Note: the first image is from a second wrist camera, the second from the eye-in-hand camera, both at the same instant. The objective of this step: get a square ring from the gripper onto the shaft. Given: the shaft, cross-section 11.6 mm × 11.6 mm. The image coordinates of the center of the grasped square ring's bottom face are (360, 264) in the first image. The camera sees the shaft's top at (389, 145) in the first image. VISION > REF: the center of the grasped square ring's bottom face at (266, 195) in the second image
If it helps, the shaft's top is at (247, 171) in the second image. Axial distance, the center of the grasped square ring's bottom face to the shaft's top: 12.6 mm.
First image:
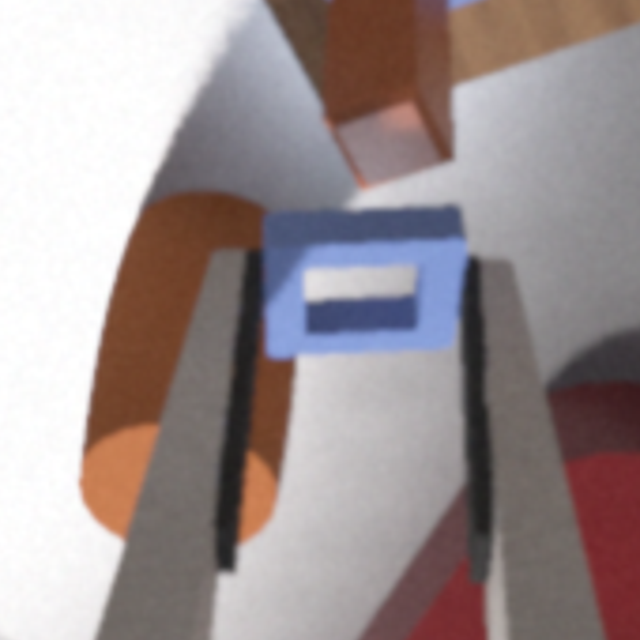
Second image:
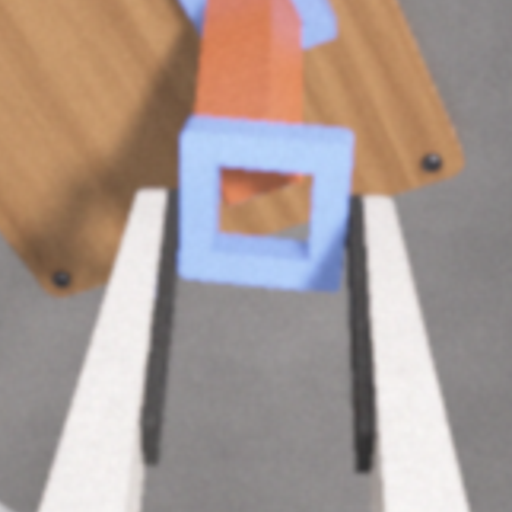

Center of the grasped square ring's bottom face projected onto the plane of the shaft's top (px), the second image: (268, 134)
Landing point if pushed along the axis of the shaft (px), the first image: (362, 191)
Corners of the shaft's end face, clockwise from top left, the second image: (203, 158), (263, 137), (290, 185), (231, 204)
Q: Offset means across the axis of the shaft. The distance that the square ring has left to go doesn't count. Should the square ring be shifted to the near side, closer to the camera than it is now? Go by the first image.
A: Yes
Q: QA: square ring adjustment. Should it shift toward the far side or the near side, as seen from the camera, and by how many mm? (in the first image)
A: Near side, 7 mm
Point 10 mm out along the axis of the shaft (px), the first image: (388, 201)
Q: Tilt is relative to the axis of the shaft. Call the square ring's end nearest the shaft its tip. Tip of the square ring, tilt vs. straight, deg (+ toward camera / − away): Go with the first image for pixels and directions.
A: 13.3°
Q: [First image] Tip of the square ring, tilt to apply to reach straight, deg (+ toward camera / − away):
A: -13.3°
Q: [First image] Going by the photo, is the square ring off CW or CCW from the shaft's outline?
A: It's off 25.1° CW.
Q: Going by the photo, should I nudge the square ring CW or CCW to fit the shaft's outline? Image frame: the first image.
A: Nudge it 25.1° CCW.
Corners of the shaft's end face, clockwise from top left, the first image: (335, 128), (411, 102), (442, 162), (368, 187)
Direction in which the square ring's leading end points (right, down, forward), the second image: [0.14, -0.45, 0.88]
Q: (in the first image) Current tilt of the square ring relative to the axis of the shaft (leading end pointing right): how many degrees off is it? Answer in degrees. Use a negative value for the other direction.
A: -5.9
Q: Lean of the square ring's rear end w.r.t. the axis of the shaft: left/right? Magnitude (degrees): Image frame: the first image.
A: Right, 5.9°
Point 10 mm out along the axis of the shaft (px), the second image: (244, 220)
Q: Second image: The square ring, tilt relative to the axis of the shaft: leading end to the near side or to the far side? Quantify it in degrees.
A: Far side, 13.1°
